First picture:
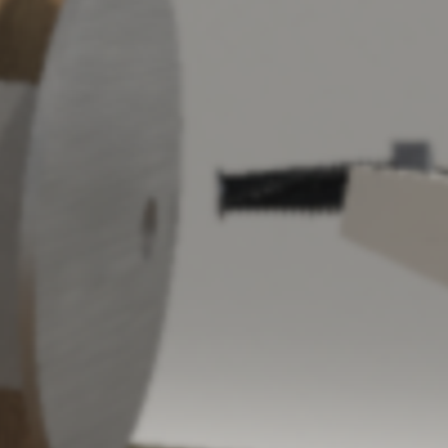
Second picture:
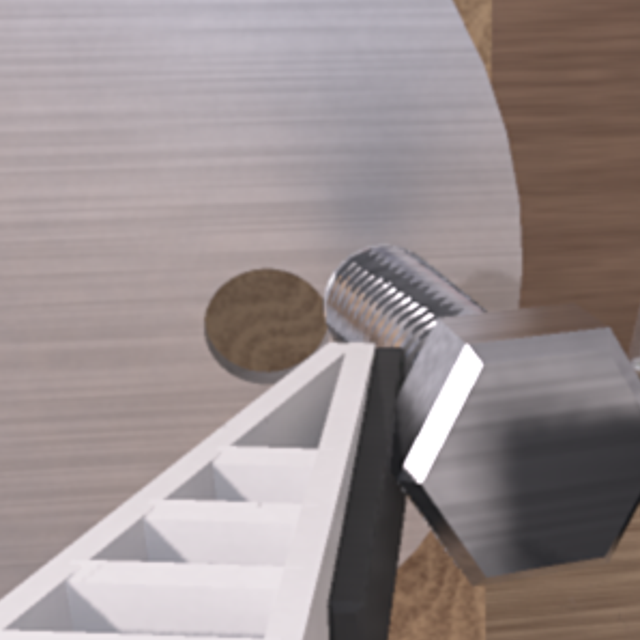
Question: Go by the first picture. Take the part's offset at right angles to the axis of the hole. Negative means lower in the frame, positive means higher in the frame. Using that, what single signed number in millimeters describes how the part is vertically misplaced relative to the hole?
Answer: +8.5 mm
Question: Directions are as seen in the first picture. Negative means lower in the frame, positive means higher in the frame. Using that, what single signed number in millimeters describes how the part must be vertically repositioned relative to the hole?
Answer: -8.5 mm
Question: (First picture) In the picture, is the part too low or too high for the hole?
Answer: It's too high in the picture.
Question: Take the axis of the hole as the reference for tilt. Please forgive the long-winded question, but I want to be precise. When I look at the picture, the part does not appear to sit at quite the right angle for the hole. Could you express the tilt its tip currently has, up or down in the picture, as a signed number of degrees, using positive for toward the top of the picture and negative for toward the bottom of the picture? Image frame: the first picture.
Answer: -8°
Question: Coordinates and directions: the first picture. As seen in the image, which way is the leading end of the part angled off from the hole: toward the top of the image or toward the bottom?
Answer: bottom
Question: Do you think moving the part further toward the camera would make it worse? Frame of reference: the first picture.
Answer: No
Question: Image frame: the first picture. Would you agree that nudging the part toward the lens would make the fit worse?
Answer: No
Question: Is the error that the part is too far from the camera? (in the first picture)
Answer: Yes
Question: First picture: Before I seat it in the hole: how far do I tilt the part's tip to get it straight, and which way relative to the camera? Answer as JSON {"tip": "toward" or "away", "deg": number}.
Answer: {"tip": "away", "deg": 10}
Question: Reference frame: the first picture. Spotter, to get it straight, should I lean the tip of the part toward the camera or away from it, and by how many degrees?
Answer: Away from the camera, 10°
